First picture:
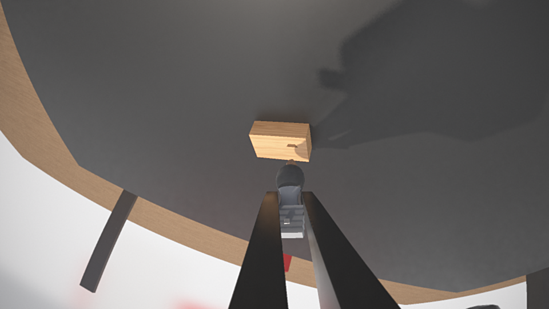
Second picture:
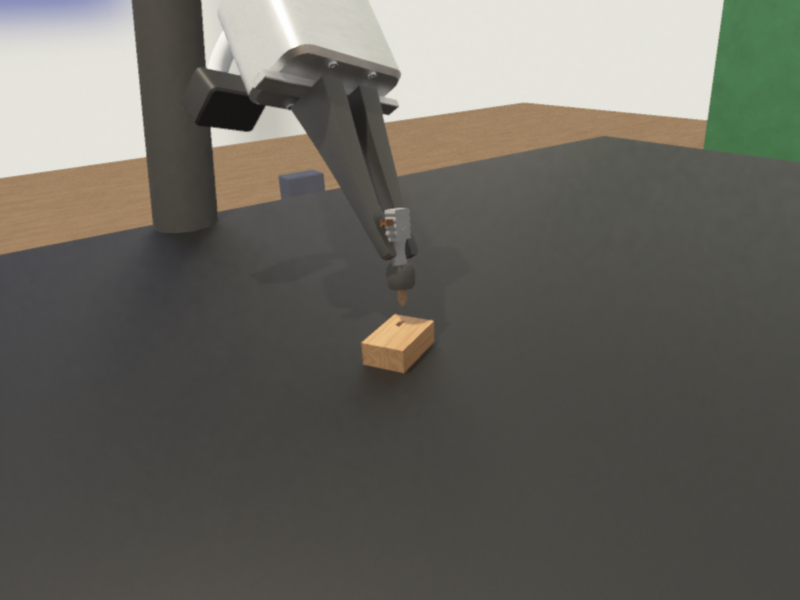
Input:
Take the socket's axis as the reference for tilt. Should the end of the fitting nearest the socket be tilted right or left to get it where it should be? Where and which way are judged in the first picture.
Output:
right

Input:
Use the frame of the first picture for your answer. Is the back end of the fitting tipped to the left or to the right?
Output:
right

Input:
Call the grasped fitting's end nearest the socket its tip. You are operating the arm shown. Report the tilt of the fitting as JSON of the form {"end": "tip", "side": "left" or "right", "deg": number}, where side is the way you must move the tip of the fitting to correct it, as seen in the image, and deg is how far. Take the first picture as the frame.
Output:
{"end": "tip", "side": "right", "deg": 9}

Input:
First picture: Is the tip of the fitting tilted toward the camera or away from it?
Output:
away

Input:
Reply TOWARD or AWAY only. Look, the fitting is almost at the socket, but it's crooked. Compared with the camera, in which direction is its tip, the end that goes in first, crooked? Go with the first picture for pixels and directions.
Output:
AWAY

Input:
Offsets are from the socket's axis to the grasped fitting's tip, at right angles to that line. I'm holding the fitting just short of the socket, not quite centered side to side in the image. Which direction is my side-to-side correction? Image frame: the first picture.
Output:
Leftward.

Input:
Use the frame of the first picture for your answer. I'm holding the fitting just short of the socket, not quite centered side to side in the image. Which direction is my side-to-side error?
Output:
Rightward.
